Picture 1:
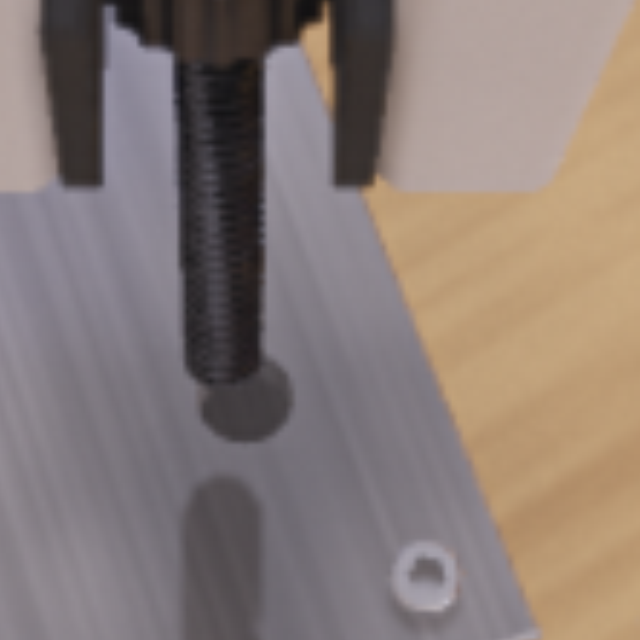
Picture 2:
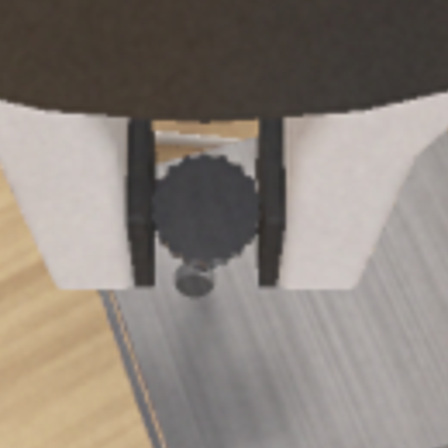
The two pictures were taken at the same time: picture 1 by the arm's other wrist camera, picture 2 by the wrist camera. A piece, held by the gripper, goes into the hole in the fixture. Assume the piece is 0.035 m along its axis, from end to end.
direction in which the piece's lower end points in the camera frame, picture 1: [0.01, 0.65, 0.76]
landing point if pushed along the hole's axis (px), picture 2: (202, 277)
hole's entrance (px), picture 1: (244, 396)
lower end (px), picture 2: (203, 254)
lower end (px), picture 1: (223, 360)
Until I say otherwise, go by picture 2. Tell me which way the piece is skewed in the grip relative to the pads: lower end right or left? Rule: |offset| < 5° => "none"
none
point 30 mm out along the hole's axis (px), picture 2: (198, 168)
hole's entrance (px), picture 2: (194, 278)
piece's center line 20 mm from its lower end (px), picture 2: (205, 230)
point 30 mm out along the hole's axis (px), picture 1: (234, 204)
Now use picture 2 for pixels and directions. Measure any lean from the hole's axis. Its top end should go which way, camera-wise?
Away from the camera.
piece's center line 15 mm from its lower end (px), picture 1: (221, 189)
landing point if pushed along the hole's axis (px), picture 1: (226, 400)
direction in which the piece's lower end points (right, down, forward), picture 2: [-0.01, 0.07, 1.00]
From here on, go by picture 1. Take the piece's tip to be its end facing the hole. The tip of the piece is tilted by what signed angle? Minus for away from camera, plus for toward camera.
+19°
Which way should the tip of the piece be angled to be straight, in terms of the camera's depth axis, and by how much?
Away from the camera, 19°
